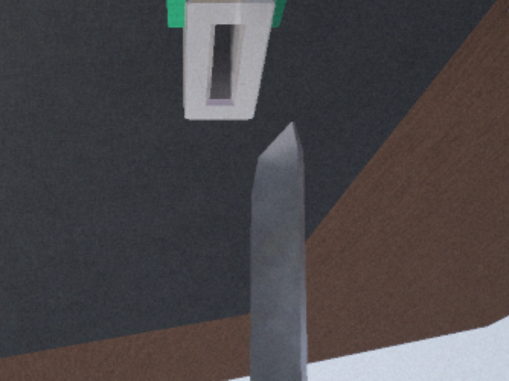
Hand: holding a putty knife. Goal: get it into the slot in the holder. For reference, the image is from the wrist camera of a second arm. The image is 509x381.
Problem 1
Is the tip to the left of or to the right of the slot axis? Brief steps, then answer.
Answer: Tip at (275, 140), slot at (223, 68)
Gap along the axis ≈ 16.3 mm
Pushed straight in, it lands at (273, 69)
Its miss has a component of 49.6 px right
Scale that way ≈ 4.92 px/mm
Offset = 49.6 / 4.92 = 10.1 mm
=> Right

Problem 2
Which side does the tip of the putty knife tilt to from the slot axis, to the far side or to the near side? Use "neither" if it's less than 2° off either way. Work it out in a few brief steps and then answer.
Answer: If it were straight, the putty knife would be seen about 55° from end-on
It's seen about 51° from end-on
Its back end leans 55 - 51 = 4° to the near side, so its tip points to the far side
=> Far side

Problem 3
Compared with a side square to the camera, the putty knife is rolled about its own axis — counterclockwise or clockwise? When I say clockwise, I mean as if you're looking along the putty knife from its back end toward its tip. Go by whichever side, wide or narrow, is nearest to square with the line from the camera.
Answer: Clockwise

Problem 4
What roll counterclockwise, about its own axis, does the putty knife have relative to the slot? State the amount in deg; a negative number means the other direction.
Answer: -25

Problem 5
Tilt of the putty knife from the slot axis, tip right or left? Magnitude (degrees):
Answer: Right, 1°

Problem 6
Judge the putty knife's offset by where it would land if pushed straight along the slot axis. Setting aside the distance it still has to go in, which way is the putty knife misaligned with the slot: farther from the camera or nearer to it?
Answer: Farther

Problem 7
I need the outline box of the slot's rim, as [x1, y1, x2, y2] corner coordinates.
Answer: [209, 28, 240, 102]

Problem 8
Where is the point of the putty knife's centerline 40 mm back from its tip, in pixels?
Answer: (276, 326)

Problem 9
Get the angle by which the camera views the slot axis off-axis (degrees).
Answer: 49°

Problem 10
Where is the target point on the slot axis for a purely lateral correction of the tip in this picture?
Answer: (225, 140)

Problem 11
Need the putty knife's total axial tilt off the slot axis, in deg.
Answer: 4°
